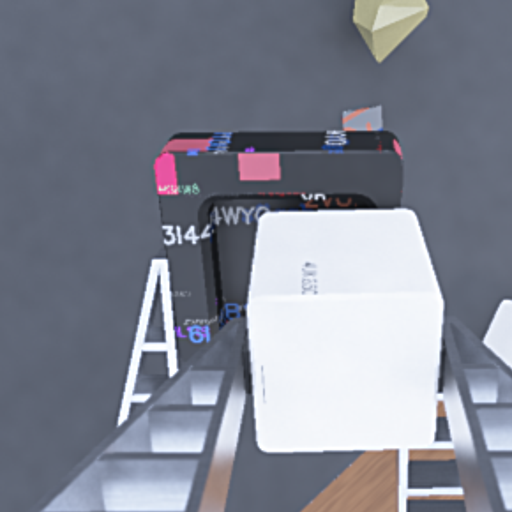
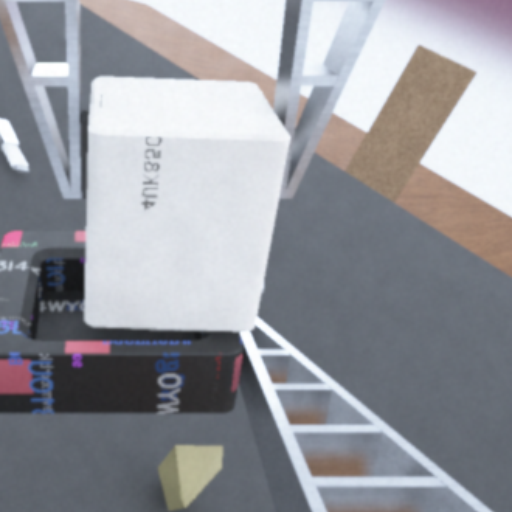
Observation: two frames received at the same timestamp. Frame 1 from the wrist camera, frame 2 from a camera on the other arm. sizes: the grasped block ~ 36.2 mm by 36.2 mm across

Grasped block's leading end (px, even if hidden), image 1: x=338, y=280
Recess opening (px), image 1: x=291, y=277
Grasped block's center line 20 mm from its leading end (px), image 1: x=341, y=321
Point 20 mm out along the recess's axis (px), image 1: x=286, y=317
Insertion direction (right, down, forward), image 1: [0.01, -0.51, 0.86]
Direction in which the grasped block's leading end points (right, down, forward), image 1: [-0.03, -0.51, 0.86]
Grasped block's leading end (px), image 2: x=164, y=287
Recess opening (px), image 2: x=115, y=289
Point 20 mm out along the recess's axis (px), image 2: x=116, y=209
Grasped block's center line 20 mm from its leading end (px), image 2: x=172, y=207
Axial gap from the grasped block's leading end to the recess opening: 1 mm
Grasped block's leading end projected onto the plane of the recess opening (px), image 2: x=164, y=290
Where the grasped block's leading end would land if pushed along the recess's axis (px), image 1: x=338, y=279
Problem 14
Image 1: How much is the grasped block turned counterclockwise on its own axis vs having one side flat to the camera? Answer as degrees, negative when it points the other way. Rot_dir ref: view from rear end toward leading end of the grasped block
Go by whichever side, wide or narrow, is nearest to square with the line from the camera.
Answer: -3
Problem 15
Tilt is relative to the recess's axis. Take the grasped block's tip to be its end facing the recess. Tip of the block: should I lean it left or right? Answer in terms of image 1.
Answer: Right.
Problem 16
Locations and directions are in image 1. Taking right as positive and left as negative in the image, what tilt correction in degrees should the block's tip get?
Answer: 2°
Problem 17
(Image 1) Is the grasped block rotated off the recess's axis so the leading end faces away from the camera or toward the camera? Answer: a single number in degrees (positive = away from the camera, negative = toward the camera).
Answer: 0
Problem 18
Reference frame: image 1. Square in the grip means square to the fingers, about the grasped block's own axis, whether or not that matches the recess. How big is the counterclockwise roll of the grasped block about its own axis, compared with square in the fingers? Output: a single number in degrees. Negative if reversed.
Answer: 0
